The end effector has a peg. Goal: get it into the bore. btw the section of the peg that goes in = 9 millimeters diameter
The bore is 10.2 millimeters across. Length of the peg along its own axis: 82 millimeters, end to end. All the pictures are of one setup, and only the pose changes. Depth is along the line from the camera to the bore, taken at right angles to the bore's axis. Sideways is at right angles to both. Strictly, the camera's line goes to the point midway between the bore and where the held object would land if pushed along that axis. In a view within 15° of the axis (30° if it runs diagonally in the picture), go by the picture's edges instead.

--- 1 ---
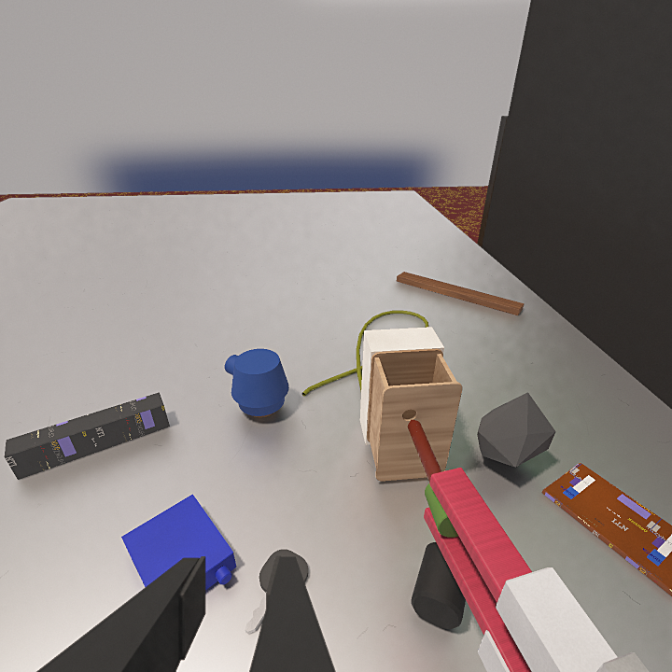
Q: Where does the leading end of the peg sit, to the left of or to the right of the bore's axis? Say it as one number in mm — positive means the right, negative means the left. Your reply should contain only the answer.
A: 0.3

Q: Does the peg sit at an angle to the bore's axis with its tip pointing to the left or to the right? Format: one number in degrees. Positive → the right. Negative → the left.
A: -1.4

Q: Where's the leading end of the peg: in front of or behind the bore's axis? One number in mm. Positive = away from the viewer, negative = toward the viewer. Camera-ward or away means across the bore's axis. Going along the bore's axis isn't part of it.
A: 4.3

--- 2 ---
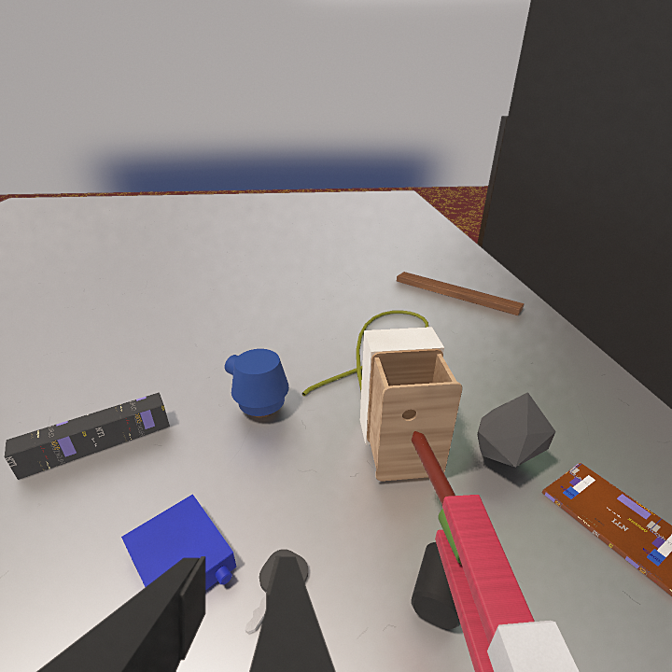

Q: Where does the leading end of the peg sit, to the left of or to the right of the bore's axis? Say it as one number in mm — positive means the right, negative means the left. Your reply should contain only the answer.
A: -0.5

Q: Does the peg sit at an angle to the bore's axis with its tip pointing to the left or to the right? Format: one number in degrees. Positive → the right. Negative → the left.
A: -4.7

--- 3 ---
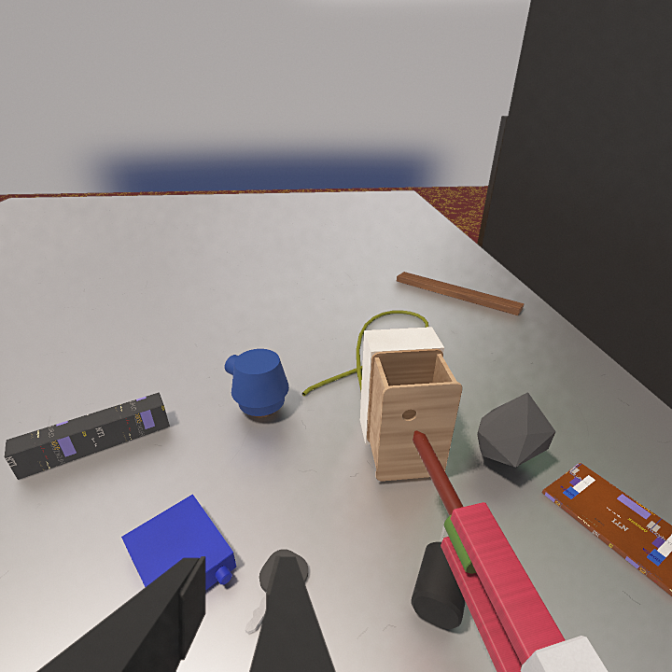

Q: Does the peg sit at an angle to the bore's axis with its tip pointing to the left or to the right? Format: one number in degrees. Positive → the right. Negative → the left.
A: -5.5

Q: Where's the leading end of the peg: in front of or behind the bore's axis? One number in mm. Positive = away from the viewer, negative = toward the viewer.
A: -3.9

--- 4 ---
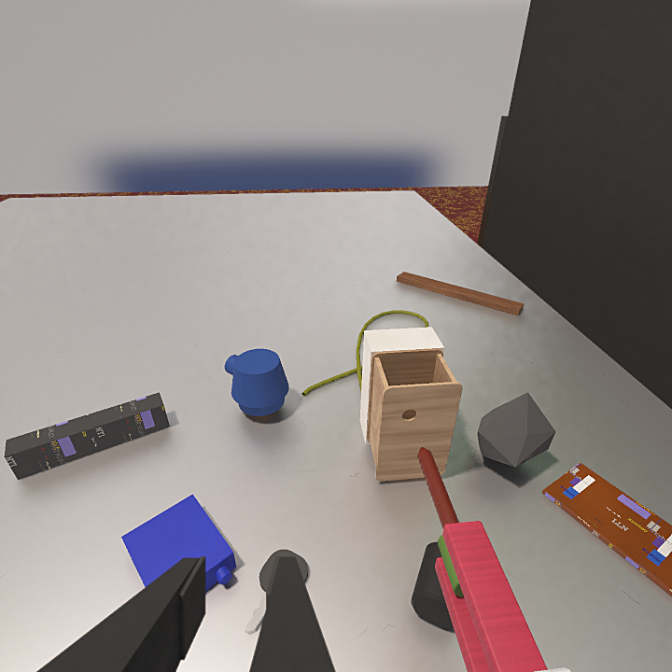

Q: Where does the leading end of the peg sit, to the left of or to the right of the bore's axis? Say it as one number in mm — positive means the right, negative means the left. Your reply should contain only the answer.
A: 0.0

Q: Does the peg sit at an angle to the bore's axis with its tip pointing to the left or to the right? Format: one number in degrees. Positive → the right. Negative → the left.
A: 0.0

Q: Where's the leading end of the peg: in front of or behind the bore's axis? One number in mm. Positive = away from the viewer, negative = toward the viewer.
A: 0.0

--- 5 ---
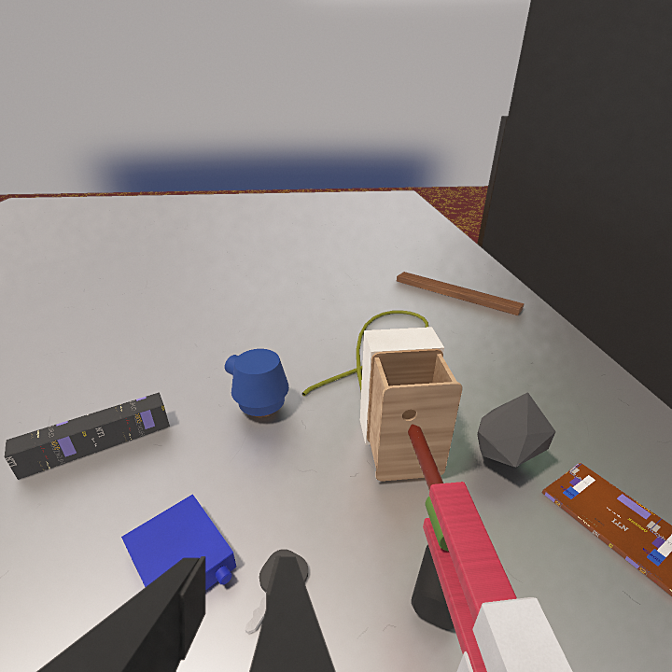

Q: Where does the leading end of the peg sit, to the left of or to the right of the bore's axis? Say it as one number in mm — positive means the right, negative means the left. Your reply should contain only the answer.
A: -0.6

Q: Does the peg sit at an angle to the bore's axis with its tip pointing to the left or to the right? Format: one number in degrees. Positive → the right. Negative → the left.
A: -0.7

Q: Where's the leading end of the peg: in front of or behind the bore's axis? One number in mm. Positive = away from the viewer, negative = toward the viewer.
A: 1.3

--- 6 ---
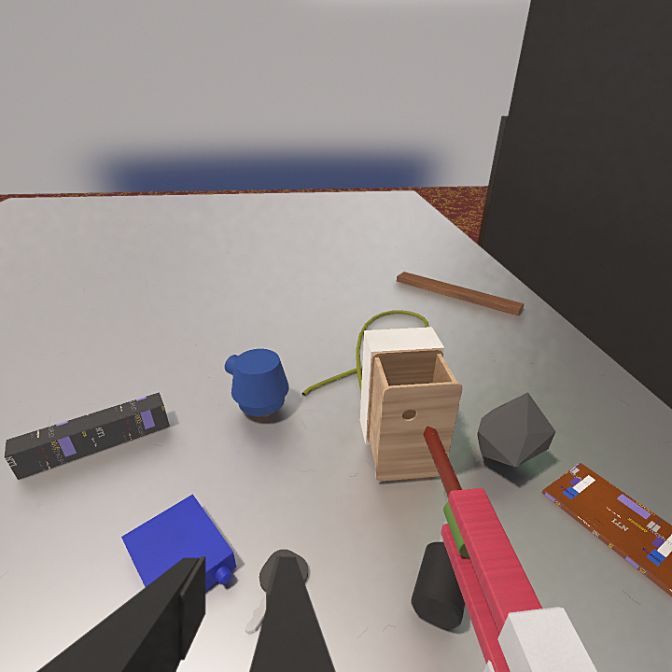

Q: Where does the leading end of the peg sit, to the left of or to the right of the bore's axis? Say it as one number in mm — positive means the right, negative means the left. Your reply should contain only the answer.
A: 8.1

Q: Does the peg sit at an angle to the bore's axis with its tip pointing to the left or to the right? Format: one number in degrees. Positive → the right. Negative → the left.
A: 0.0

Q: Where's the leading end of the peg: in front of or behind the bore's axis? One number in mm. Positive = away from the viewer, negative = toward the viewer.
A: 4.0

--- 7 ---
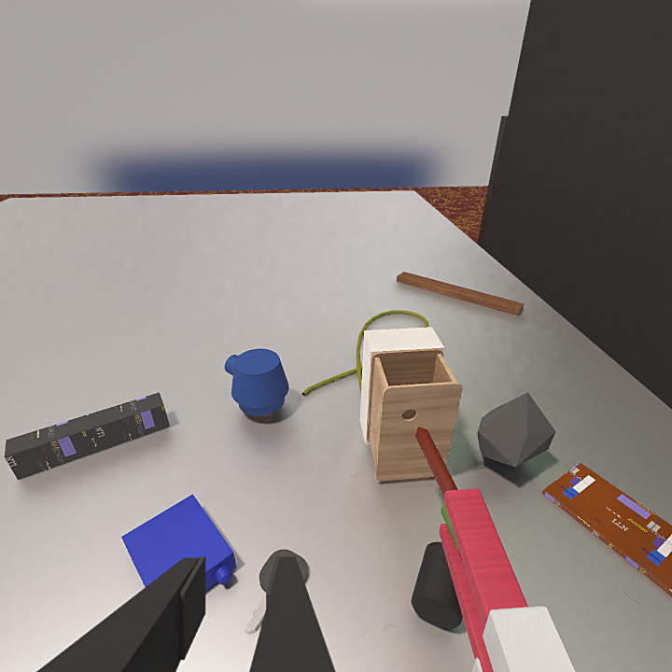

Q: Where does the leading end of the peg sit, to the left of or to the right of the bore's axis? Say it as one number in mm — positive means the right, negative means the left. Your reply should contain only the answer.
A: 2.9

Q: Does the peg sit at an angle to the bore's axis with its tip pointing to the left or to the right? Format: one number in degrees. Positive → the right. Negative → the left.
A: -3.7

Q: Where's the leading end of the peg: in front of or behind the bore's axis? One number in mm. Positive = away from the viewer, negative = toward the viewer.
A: 3.5

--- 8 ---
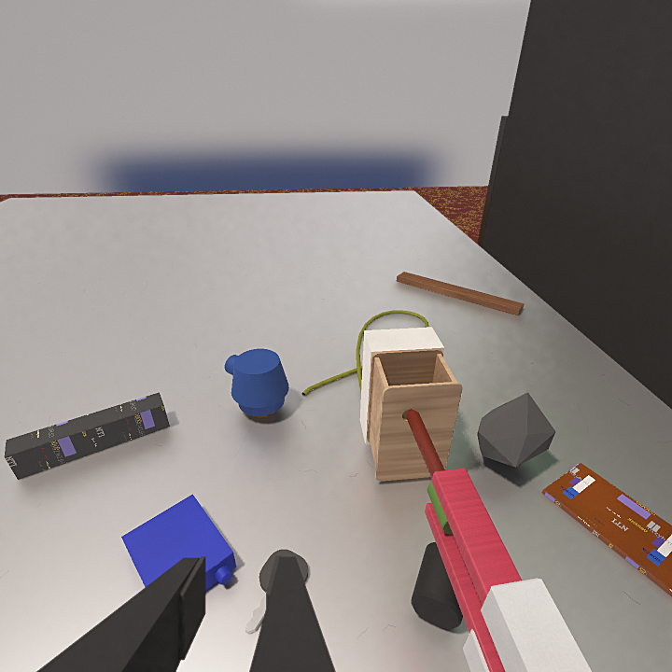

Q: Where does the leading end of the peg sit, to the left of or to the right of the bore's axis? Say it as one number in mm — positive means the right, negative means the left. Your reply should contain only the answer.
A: 1.7

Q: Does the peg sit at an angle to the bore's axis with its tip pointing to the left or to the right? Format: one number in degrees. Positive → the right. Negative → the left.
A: -1.9

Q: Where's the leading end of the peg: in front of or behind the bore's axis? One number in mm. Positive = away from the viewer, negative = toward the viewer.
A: -4.4
